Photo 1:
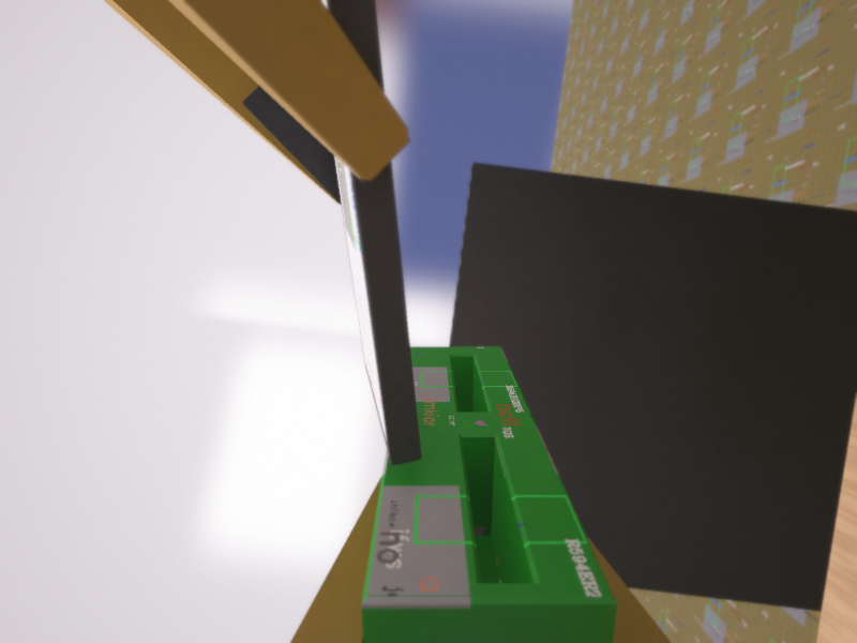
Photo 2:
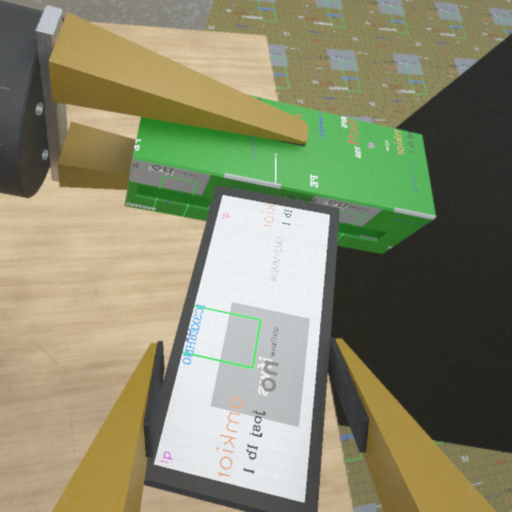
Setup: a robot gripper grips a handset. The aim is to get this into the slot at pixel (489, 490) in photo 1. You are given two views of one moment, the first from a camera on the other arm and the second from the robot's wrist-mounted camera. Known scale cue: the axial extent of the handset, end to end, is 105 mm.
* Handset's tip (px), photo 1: [389, 408]
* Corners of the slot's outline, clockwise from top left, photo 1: [461, 434], [495, 434], [534, 579], [481, 579]
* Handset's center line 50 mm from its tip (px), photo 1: [366, 233]
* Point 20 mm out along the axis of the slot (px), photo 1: [493, 409]
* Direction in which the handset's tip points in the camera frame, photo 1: [0.07, 0.91, 0.41]
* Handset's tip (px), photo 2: [276, 200]
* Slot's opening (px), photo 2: [194, 201]
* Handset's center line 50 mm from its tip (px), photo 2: [256, 317]
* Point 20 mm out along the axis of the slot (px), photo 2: [189, 243]
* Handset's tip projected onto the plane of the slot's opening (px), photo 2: [276, 187]
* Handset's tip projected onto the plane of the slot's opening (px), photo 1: [389, 428]
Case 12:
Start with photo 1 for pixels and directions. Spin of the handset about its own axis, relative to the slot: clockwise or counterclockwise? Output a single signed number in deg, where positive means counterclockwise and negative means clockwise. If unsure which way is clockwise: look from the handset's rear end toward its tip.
14
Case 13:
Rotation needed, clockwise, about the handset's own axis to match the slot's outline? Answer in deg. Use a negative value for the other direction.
14
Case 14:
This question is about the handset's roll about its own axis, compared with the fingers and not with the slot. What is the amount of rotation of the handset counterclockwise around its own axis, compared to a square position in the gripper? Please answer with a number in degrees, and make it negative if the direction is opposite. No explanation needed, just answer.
-1
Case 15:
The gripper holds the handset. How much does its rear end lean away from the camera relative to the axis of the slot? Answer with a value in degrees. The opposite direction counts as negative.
-9
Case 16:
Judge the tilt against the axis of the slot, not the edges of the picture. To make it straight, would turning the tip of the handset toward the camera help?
Yes
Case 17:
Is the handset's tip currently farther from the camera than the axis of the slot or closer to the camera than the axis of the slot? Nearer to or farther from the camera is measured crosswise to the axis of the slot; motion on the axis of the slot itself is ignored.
Farther
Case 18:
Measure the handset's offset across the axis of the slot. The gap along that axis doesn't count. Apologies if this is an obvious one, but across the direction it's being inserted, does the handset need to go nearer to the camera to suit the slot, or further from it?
nearer
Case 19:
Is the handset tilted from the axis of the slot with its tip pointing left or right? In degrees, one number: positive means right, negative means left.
4
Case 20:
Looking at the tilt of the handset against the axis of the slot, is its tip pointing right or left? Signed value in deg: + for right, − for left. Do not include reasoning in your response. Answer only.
4
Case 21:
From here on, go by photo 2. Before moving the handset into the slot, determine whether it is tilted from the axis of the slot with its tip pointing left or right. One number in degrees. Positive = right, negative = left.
8
